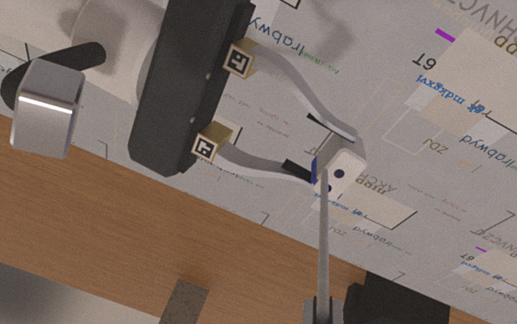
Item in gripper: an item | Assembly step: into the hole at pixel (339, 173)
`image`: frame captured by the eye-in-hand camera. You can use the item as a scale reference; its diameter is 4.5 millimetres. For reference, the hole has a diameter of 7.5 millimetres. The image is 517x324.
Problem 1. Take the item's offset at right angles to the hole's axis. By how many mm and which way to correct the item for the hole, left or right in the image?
10 mm right
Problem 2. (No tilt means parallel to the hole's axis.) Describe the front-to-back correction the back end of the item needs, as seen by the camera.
Leaning away from the camera
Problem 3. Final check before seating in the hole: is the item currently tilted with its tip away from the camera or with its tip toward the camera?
It is tilted with its tip 10° away from the camera.
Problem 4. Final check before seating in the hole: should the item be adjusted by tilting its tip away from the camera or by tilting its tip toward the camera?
It should be adjusted by tilting its tip 10° toward the camera.
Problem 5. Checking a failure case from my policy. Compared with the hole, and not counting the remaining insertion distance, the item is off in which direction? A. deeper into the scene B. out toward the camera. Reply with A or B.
B
